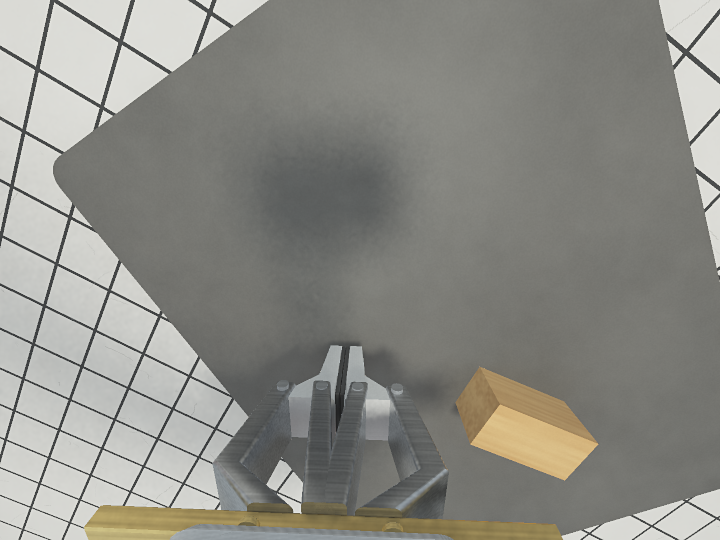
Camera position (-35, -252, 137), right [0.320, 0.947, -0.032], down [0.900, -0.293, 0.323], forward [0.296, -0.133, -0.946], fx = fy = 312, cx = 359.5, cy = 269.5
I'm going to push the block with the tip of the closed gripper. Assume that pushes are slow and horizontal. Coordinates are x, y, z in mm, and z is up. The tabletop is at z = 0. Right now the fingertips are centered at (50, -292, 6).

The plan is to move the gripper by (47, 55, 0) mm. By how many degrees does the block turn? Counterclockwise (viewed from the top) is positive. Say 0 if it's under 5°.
23

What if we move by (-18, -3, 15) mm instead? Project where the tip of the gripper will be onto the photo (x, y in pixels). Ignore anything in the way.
(323, 351)
